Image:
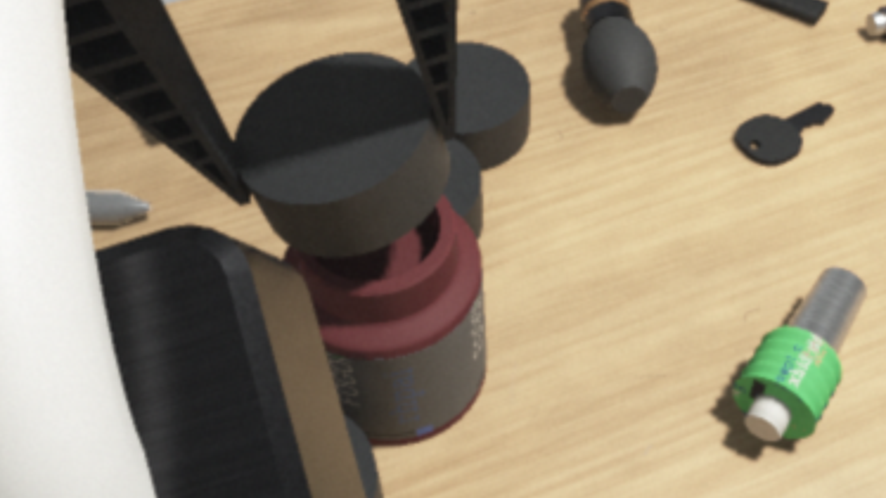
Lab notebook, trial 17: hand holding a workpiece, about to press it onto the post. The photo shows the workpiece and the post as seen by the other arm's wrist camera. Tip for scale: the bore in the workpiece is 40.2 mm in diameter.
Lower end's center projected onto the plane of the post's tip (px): [363, 221]
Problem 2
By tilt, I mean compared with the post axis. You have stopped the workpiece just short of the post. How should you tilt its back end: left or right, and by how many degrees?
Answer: Right, 10°
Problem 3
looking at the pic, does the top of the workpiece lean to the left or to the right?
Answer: left
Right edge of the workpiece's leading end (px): [448, 151]
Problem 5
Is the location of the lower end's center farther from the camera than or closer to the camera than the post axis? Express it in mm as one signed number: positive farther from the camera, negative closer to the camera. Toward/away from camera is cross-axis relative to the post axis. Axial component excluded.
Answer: +2.6
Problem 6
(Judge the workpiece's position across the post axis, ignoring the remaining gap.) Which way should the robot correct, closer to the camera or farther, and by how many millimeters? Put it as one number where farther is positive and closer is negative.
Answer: -2.6 mm
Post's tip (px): [374, 227]
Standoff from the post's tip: 15.2 mm
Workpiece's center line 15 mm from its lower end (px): [336, 135]
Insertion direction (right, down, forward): [0.02, 0.68, 0.73]
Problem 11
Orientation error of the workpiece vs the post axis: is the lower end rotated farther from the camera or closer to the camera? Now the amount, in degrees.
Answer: 0 degrees
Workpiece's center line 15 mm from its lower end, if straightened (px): [348, 132]
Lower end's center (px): [356, 178]
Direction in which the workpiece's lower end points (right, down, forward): [0.18, 0.64, 0.75]
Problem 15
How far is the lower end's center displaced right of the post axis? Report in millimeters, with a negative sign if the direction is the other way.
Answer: -2.3
